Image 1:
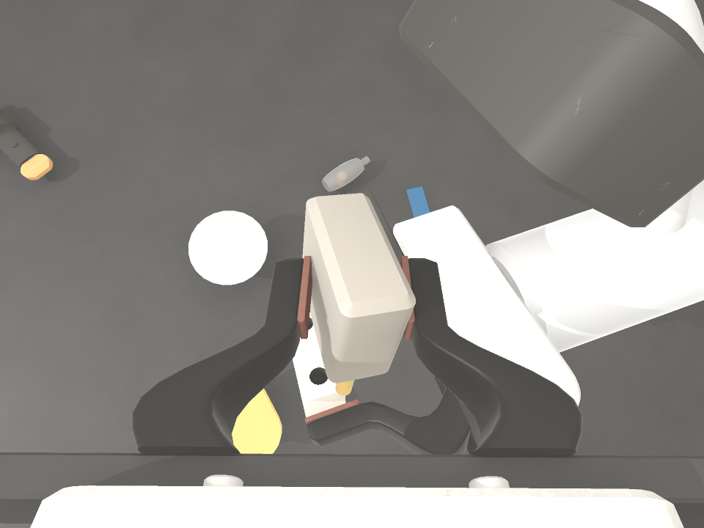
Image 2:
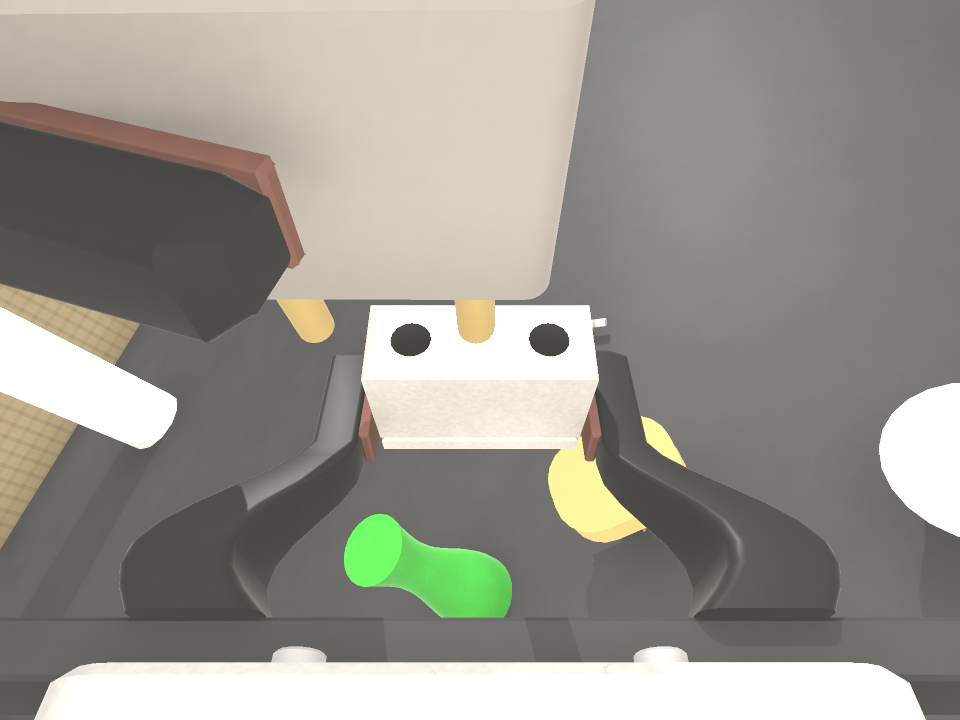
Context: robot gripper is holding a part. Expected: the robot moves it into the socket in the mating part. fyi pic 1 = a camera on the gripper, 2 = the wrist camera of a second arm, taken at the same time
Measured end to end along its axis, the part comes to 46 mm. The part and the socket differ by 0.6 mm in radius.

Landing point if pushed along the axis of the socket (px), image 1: [335, 372]
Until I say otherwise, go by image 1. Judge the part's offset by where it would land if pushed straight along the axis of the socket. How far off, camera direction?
9.1 mm too close to the camera.
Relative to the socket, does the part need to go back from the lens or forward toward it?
Back from the lens, 9.1 mm.
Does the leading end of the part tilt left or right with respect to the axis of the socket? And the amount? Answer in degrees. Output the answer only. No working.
8° left
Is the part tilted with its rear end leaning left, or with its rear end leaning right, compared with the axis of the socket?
Right
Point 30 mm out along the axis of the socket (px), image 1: [302, 288]
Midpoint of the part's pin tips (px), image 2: [396, 328]
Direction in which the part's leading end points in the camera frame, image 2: [0.02, 0.42, 0.91]
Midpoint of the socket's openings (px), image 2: [480, 339]
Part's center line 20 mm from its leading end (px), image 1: [342, 316]
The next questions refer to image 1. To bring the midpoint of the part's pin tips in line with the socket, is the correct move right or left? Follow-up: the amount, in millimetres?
6.3 mm left
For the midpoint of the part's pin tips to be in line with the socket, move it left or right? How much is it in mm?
6.3 mm left
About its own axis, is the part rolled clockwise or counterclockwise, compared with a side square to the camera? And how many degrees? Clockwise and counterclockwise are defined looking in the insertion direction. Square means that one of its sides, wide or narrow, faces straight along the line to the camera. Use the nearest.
24° counterclockwise
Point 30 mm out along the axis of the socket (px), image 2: [480, 157]
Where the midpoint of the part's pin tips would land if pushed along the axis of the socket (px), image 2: [405, 370]
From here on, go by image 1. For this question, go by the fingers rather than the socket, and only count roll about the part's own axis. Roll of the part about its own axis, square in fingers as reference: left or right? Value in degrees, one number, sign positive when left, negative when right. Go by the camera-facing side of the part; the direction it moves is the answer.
-16
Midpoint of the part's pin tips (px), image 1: [334, 357]
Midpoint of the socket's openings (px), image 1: [311, 348]
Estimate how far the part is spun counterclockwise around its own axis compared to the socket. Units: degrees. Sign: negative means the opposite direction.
-1
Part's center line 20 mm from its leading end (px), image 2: [362, 221]
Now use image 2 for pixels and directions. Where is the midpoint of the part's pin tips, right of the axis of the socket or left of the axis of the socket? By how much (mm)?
10.4 mm left
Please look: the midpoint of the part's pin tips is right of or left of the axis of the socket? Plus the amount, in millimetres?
10.4 mm left
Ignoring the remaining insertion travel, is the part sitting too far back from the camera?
No.
